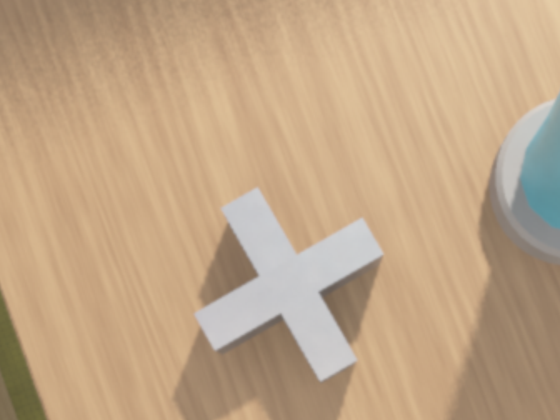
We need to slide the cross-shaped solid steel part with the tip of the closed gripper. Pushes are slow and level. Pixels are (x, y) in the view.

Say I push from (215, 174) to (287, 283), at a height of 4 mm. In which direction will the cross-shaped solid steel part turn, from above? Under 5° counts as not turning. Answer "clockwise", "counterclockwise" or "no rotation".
no rotation
